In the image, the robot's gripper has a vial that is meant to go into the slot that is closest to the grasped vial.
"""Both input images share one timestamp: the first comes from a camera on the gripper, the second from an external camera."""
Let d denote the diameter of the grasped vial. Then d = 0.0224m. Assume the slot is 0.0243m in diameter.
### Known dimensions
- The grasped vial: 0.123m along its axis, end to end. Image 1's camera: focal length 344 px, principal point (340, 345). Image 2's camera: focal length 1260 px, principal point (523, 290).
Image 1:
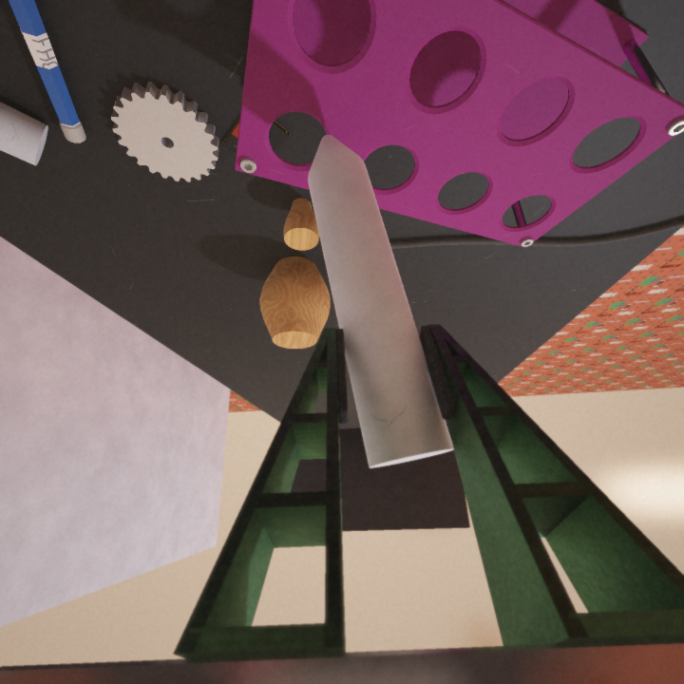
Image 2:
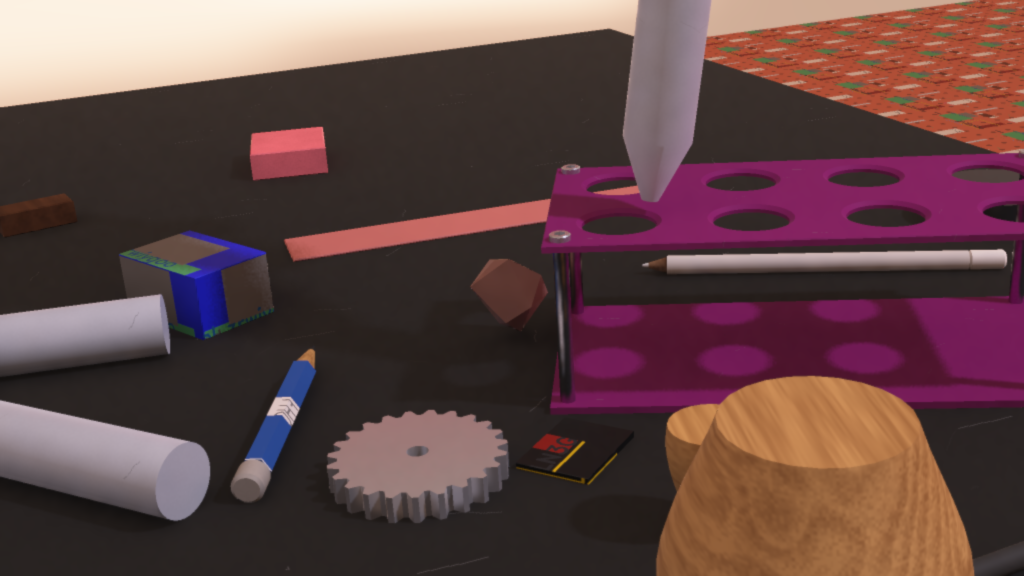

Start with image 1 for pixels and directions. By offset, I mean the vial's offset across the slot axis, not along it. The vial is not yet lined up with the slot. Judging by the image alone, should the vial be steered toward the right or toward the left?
Toward the left
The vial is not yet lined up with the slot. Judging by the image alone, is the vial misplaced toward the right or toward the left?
Toward the right
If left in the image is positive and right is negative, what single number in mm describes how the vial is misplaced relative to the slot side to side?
-12 mm
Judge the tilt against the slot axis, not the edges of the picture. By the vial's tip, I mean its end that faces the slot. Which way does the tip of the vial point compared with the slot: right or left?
Left
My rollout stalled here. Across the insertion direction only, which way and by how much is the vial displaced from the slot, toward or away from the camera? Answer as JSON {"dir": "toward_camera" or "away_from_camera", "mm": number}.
{"dir": "toward_camera", "mm": 5}
